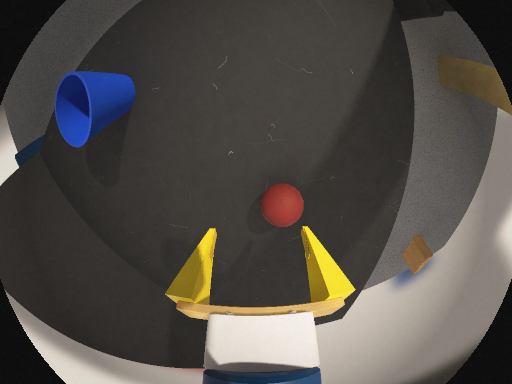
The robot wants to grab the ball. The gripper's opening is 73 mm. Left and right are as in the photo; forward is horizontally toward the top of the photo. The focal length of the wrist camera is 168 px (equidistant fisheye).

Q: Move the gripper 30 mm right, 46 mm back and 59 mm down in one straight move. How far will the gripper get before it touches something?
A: All the way

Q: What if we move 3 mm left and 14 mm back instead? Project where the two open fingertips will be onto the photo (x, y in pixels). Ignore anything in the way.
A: (215, 241) and (295, 239)

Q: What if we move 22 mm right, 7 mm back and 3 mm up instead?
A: (241, 239) and (323, 235)
